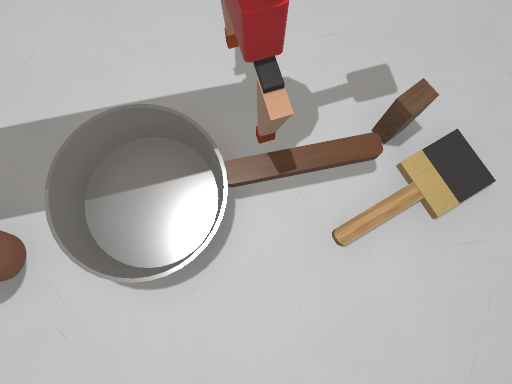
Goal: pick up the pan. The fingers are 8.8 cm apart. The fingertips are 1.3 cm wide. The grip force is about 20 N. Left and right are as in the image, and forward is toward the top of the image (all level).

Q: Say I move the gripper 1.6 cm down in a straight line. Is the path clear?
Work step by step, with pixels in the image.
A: Path of the gripper's tip: (249, 88) to (250, 96)
Height above the table: 5.5 cm to 3.9 cm
Nothing is in the way.
Answer: Yes
